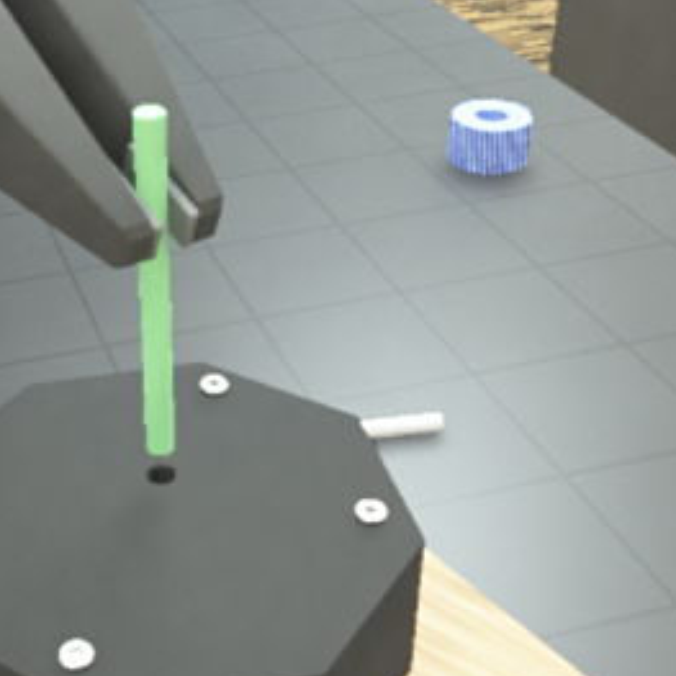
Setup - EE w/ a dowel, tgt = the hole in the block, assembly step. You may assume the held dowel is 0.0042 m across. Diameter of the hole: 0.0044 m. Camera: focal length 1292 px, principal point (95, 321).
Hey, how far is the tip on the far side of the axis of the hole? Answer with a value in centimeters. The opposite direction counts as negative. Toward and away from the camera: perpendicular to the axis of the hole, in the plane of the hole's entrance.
0.00
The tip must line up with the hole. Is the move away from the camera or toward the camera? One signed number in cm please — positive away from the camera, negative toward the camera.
0.00
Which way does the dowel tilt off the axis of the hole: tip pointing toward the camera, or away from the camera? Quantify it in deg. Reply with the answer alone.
0 deg
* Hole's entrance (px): (161, 474)
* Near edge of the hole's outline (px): (161, 483)
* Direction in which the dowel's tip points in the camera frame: [0.05, 0.85, 0.53]
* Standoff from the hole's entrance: 0.50 cm
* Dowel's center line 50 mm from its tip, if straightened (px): (148, 147)
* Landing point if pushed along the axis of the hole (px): (161, 474)
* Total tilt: 0 deg
